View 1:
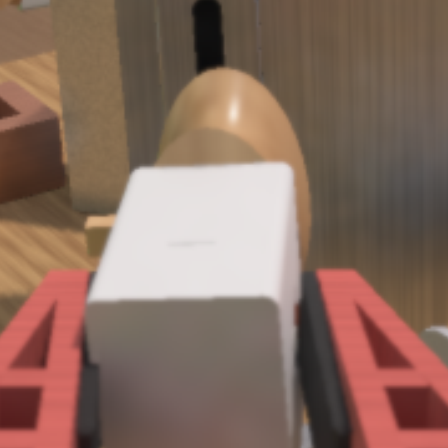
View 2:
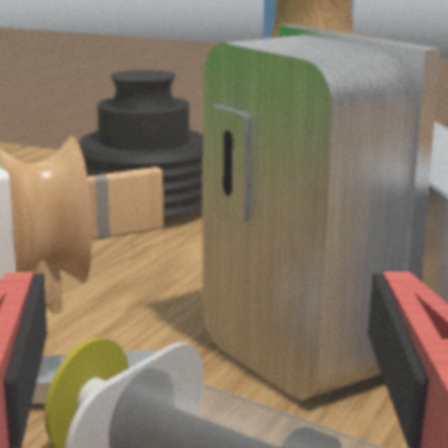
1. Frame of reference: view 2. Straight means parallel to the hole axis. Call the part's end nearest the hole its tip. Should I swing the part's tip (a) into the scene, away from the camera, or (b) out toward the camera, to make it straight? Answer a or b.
a

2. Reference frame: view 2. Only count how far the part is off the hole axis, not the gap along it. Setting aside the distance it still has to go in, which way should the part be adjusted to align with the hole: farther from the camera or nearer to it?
Farther

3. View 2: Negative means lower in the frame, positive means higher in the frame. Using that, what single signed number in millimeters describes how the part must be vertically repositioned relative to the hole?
+6 mm

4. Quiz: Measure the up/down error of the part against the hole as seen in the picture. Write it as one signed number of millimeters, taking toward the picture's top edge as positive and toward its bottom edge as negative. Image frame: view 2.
-6 mm

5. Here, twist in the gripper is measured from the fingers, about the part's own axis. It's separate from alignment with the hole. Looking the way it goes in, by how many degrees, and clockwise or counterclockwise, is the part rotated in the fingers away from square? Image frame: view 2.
It's rotated 6° counterclockwise away from square.

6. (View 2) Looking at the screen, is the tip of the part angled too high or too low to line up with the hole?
Too low

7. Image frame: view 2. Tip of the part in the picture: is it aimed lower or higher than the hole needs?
lower

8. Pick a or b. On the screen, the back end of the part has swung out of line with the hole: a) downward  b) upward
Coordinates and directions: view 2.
b
